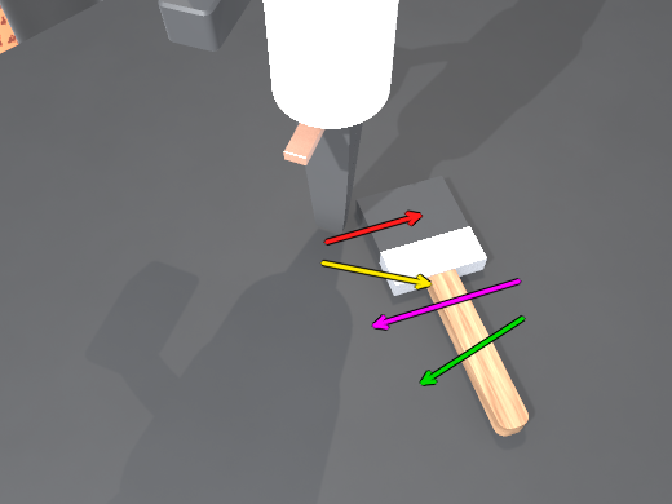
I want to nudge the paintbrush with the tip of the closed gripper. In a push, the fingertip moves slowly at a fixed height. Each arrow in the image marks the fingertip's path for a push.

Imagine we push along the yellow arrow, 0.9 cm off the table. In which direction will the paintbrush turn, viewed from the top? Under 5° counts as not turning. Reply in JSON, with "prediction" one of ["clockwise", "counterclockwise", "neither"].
{"prediction": "counterclockwise"}
